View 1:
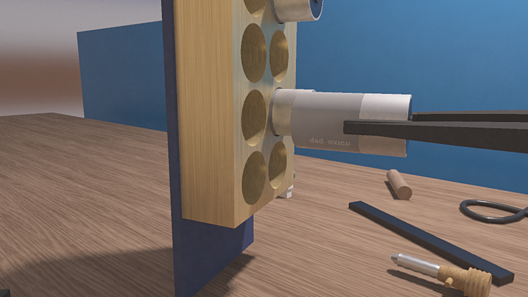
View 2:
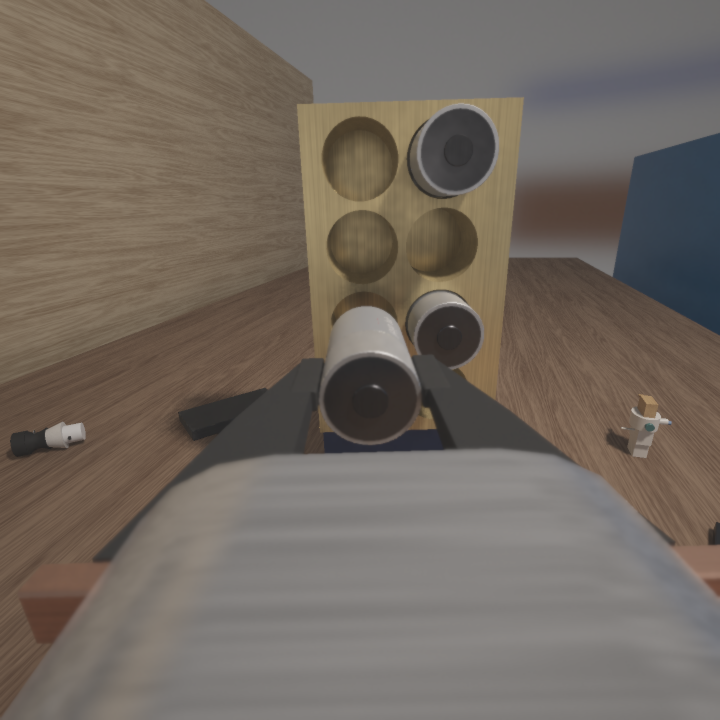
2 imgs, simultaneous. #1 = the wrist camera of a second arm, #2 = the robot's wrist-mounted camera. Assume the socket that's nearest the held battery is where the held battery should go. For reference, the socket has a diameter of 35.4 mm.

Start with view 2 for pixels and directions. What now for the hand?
It's lined up and straight, so guide it straight in.
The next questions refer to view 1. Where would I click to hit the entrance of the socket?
[254, 117]
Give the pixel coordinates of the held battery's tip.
[299, 119]
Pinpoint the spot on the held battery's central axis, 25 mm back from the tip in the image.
[341, 122]
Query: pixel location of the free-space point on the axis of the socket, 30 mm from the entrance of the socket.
[299, 120]
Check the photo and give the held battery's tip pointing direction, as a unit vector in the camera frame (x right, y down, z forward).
[-0.91, -0.09, 0.41]
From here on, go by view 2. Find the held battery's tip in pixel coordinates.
[365, 341]
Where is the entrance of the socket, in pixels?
[364, 325]
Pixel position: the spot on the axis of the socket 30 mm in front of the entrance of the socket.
[365, 342]
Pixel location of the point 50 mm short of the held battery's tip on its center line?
[369, 386]
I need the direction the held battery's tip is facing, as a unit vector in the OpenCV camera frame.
[-0.01, -0.35, 0.94]
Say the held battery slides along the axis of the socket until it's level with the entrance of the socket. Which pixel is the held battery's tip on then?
[364, 324]
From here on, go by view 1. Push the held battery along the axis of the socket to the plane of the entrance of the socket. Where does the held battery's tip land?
[254, 117]
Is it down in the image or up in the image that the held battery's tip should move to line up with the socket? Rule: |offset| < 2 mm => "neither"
neither
